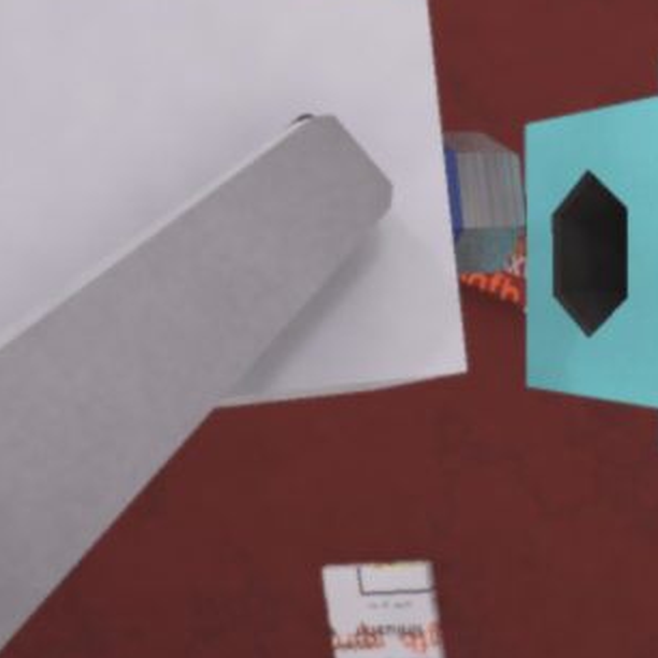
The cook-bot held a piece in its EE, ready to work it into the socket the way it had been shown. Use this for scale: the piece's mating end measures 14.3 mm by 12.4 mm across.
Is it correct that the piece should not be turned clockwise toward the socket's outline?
No

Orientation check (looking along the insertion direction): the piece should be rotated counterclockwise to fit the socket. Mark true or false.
False

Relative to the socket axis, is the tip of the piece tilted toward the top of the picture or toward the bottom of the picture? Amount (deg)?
Up, 3°

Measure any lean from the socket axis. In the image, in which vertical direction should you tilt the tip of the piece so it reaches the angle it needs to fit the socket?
Down

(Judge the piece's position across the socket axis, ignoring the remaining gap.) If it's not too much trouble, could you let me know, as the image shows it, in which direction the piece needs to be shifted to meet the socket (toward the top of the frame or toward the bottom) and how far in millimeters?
Toward the bottom of the frame, 5.2 mm

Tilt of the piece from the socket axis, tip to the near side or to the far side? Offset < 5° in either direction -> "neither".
neither
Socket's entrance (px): [588, 253]
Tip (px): [495, 202]
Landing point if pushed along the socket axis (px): [587, 204]
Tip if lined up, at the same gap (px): [496, 253]
